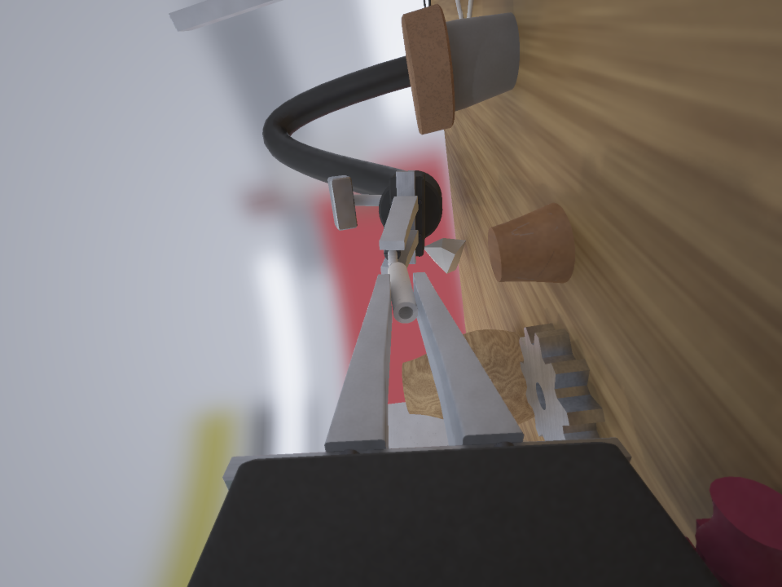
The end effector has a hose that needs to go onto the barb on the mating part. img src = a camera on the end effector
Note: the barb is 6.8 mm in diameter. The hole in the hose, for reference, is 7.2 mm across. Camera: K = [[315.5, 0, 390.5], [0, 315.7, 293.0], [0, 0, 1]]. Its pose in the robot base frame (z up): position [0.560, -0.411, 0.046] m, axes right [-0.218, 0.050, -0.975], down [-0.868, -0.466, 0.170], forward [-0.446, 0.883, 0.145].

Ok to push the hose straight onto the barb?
Not yet. Swing the hose's rear end 2 degrees to the left, pivoting on its leading end. Shift the hose 2.3 mm to the left and 1.5 mm away from the viewer. Then guide it straight on.

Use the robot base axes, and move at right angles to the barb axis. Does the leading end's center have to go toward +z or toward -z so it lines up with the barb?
+z

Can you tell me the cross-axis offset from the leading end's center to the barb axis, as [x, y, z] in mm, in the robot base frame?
[-1.2, -0.2, 2.4]

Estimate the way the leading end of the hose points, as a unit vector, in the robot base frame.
[0.03, 0.99, 0.11]

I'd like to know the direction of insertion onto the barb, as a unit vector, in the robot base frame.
[0.00, 1.00, 0.07]

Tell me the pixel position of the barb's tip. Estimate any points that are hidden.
(393, 266)

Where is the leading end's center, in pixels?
(397, 271)

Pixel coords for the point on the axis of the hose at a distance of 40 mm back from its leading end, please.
(403, 303)

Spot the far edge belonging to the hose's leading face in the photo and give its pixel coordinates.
(398, 279)

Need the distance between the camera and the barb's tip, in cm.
20.7 cm

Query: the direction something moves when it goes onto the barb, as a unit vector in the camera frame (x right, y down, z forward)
[-0.02, -0.45, 0.89]

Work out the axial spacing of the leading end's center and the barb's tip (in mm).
10.9 mm

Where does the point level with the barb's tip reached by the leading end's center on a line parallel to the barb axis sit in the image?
(396, 264)

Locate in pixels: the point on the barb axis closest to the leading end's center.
(393, 273)

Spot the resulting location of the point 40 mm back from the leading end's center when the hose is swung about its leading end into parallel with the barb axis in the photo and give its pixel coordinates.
(400, 301)

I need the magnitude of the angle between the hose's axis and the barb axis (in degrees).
3 degrees
